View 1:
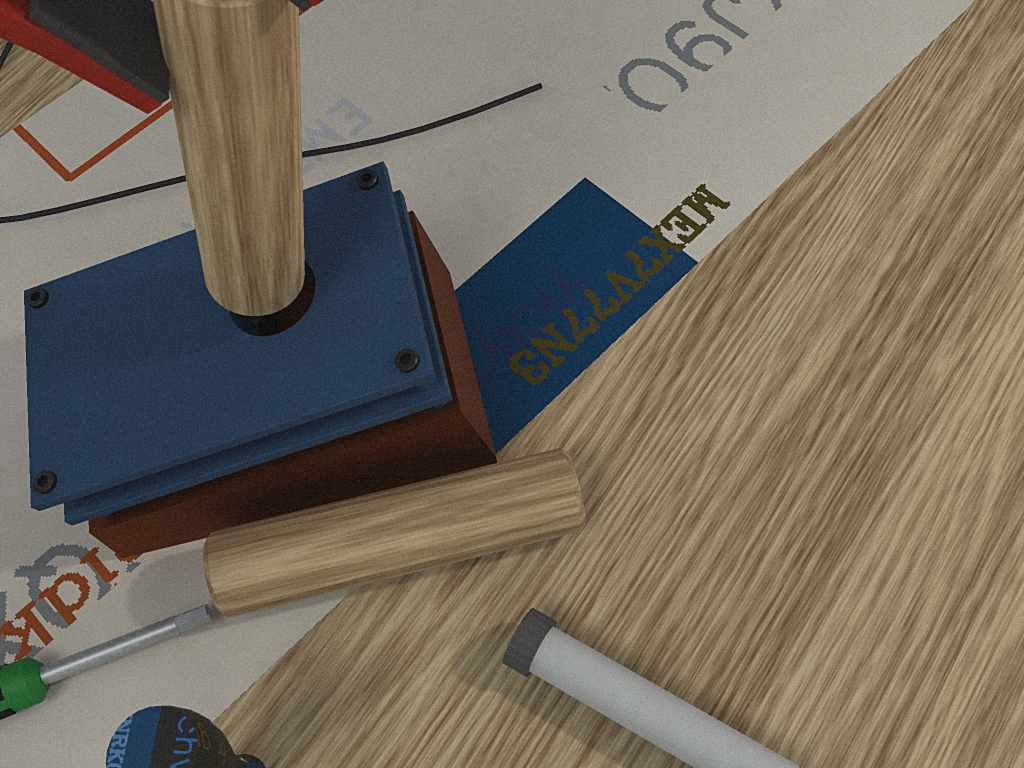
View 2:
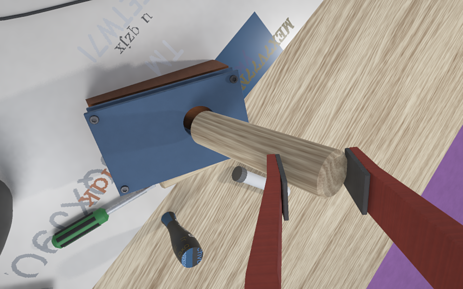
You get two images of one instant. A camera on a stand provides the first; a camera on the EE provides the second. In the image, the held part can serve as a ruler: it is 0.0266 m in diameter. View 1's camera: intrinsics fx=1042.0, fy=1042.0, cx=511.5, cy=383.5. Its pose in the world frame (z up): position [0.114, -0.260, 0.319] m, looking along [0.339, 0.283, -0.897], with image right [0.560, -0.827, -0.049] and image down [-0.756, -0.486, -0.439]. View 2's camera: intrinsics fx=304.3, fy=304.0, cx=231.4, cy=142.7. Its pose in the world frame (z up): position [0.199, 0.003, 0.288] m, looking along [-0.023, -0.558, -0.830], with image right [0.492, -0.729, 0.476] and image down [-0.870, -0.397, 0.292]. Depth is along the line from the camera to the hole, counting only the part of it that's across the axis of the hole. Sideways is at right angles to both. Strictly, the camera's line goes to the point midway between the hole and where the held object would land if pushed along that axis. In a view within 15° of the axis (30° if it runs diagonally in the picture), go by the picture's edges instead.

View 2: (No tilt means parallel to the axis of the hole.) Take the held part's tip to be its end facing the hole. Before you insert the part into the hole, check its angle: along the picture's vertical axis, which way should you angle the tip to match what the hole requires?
Up
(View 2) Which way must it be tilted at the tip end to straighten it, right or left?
right
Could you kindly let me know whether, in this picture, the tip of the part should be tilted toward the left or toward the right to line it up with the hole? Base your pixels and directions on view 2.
The tip should be tilted toward the right.
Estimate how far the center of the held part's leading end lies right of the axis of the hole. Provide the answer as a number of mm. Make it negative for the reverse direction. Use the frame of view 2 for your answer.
0.6
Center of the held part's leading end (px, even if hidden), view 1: [255, 277]
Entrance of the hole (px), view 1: [271, 293]
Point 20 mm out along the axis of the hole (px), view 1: [238, 258]
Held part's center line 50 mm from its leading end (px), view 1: [243, 164]
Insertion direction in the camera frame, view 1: [0.24, 0.39, 0.89]
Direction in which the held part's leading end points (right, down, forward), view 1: [-0.16, 0.43, 0.89]
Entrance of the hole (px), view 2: [200, 122]
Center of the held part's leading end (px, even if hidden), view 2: [203, 127]
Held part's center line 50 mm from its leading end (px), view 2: [248, 143]
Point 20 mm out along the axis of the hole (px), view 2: [205, 130]
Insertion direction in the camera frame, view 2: [-0.30, -0.36, 0.88]
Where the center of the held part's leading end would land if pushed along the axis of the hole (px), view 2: [200, 123]
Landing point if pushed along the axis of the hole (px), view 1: [273, 295]
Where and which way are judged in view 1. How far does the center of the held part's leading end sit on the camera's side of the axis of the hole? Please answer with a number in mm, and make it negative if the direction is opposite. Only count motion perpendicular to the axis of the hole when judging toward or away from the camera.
1.0
